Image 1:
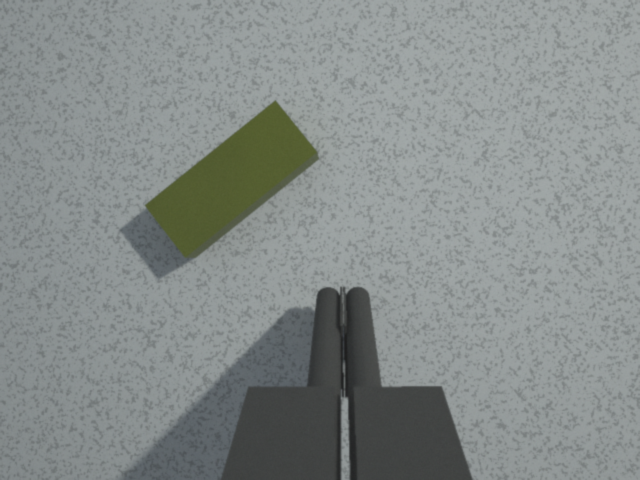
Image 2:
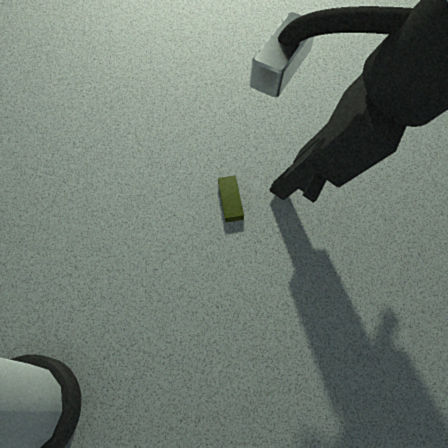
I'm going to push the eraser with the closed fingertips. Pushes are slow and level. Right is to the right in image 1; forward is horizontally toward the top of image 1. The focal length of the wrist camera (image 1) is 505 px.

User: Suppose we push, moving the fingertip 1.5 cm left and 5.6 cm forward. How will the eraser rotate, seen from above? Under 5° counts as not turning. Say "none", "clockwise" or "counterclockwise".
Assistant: counterclockwise

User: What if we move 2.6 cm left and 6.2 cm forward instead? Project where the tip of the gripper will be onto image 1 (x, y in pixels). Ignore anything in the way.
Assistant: (259, 119)

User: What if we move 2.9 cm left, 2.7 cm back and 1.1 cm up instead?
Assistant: (241, 418)

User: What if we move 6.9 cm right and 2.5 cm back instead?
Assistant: (576, 403)

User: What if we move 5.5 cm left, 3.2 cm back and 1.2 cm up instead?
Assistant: (150, 435)
